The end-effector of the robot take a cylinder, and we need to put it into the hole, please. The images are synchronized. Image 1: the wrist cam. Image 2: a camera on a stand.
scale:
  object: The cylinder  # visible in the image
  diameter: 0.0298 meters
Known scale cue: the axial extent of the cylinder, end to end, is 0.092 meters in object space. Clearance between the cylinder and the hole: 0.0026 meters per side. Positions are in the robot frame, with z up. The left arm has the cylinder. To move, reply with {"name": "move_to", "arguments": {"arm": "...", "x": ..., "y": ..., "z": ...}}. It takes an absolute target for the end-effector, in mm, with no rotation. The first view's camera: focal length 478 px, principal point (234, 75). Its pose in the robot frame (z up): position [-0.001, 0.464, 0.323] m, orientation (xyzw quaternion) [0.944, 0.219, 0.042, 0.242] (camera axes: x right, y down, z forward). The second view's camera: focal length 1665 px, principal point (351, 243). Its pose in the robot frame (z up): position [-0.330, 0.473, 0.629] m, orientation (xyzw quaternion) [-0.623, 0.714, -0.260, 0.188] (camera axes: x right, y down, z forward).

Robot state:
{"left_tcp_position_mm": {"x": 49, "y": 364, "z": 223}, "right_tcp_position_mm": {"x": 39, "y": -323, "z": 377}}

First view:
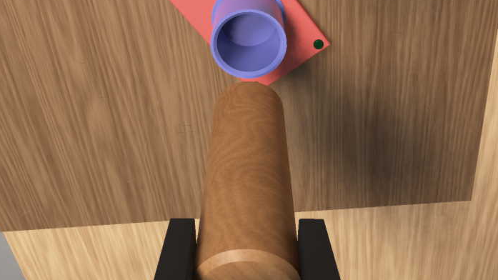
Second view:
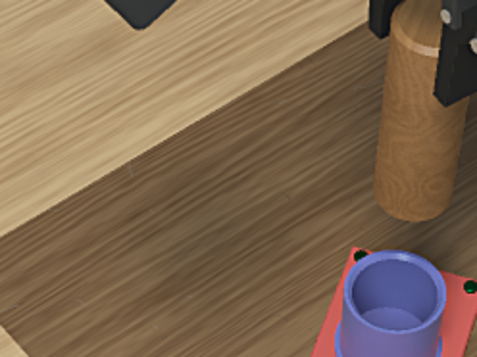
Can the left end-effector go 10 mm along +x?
{"name": "move_to", "arguments": {"arm": "left", "x": 59, "y": 364, "z": 223}}

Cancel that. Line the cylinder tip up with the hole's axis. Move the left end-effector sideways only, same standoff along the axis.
{"name": "move_to", "arguments": {"arm": "left", "x": 48, "y": 366, "z": 223}}
